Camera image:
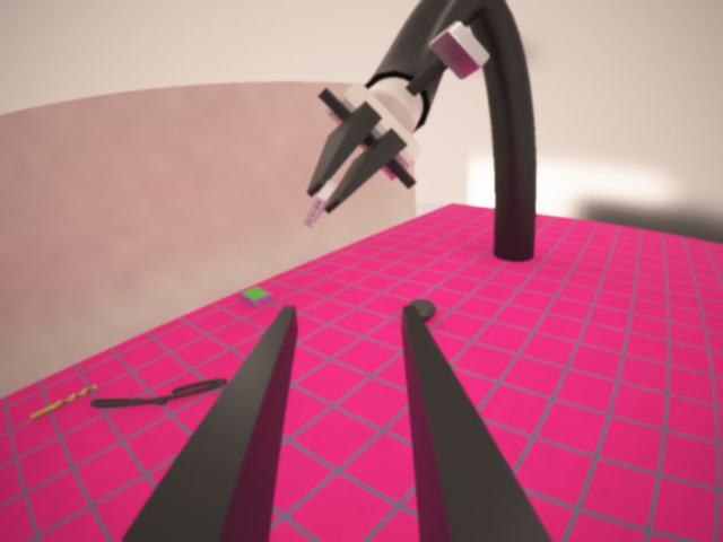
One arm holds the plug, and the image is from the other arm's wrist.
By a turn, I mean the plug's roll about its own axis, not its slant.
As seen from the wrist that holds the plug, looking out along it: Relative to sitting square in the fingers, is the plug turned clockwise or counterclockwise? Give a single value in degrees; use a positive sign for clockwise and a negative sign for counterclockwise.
+18
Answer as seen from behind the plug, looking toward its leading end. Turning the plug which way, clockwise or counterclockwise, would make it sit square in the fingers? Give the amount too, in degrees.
18° counterclockwise
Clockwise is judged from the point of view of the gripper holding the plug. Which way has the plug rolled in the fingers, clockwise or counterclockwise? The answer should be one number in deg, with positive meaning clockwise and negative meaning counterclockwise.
+18
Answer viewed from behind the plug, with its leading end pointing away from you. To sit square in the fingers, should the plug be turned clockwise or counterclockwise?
counterclockwise
